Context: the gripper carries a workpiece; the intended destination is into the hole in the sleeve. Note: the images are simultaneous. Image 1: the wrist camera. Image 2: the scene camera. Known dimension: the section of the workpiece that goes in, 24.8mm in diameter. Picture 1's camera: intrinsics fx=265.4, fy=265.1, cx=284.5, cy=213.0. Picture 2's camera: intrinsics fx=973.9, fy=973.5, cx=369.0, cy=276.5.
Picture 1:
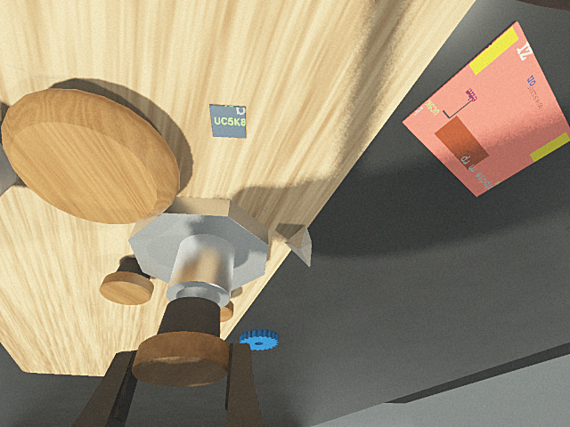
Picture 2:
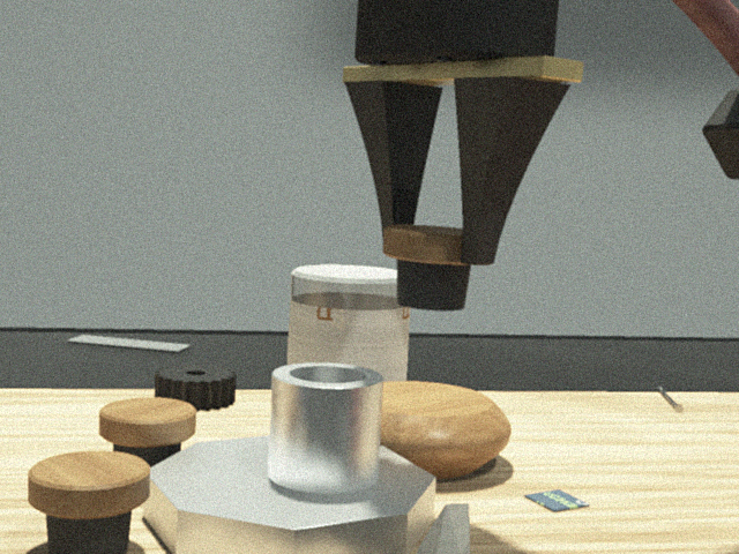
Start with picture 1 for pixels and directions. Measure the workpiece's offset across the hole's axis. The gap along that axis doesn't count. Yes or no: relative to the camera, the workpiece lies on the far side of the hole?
No
